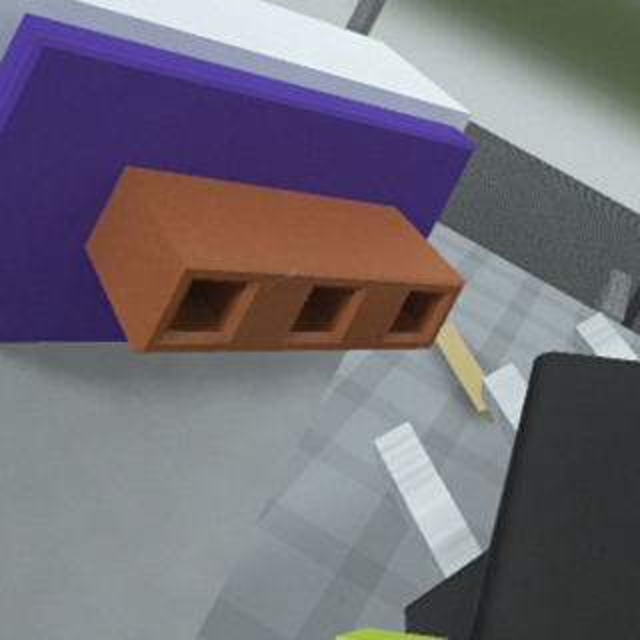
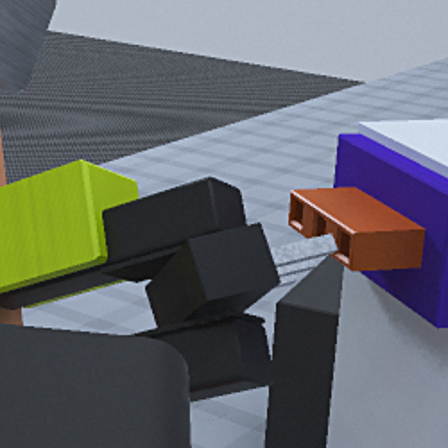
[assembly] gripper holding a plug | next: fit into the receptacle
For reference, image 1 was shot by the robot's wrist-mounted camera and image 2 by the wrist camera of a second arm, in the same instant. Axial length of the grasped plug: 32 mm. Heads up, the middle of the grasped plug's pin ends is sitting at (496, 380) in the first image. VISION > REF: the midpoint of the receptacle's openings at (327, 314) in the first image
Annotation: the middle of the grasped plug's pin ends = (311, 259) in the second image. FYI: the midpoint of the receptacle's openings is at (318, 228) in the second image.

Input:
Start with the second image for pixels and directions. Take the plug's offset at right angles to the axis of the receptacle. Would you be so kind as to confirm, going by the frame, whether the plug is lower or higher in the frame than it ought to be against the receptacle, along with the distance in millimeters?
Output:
Lower, 6.8 mm

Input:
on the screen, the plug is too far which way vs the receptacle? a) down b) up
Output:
a

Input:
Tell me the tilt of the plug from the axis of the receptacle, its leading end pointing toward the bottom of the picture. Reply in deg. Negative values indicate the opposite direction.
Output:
-10

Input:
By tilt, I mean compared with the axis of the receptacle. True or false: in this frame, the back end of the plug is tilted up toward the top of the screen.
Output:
False

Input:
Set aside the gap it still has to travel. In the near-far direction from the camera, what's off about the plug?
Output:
It's too near the camera.

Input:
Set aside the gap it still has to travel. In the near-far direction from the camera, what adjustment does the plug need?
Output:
Move it farther from the camera.

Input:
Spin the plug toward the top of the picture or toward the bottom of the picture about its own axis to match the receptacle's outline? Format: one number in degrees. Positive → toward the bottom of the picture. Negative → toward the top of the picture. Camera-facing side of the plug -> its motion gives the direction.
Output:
36

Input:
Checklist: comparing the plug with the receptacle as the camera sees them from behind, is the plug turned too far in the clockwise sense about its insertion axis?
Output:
No
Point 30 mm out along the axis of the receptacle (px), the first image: (500, 549)
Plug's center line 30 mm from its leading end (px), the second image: (182, 291)
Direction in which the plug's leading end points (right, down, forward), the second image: [0.96, -0.21, 0.21]
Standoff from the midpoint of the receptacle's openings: 9.7 mm
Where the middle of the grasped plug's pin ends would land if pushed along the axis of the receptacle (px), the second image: (352, 257)
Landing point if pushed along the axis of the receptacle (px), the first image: (448, 325)
